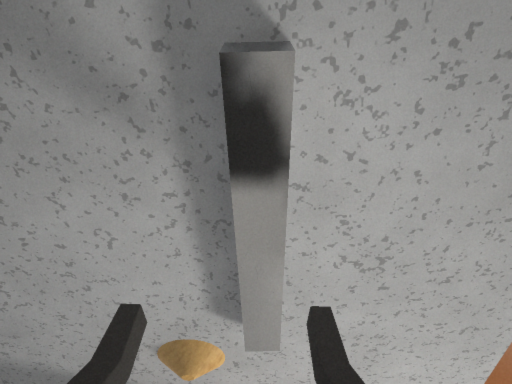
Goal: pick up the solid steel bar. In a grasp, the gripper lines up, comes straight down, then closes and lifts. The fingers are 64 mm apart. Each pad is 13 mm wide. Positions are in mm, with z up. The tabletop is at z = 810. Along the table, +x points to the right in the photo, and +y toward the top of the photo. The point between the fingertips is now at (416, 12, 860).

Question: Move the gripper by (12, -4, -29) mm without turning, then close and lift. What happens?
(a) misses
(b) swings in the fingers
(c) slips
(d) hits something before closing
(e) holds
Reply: a

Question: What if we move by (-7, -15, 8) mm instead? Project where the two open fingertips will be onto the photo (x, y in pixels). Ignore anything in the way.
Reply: (128, 354) and (289, 356)

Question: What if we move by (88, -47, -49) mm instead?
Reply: (328, 283) and (431, 285)
